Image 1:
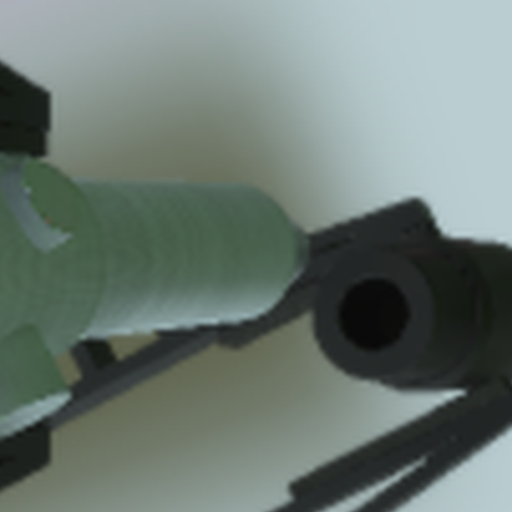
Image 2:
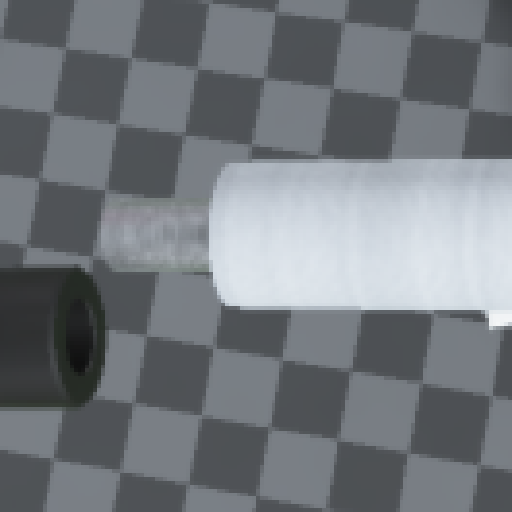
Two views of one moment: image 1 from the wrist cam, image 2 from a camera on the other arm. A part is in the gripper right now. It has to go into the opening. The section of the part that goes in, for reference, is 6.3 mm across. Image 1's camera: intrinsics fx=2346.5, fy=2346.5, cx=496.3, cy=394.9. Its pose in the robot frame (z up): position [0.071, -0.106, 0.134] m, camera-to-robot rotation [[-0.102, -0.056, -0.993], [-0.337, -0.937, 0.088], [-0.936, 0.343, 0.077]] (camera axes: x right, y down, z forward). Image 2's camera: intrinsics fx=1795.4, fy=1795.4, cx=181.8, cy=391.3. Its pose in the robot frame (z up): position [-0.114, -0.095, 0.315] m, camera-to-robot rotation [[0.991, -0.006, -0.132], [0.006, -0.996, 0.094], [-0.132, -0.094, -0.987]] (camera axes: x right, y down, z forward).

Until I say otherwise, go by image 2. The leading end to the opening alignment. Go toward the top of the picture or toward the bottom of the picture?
down
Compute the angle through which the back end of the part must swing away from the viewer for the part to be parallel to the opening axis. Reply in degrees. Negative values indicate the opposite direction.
+1
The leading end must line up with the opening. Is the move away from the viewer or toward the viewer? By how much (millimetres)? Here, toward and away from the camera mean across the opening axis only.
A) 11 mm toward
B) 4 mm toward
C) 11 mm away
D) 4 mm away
D
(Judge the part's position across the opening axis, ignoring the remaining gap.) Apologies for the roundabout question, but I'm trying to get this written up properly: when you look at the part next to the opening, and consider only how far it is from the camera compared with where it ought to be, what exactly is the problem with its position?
It's too close to the camera
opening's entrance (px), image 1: [373, 313]
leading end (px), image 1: [279, 249]
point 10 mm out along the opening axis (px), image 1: [335, 313]
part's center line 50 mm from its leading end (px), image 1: [17, 261]
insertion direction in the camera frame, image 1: [0.28, -0.03, 0.96]
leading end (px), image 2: [114, 234]
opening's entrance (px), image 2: [81, 336]
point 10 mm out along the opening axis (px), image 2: [187, 334]
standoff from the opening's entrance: 5 mm
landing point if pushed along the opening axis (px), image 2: [62, 236]
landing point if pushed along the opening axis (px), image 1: [298, 251]
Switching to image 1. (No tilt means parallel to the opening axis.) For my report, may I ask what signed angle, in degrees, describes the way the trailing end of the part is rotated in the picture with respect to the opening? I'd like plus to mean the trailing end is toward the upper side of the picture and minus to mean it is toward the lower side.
-3°
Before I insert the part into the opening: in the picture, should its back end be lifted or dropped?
Lifted
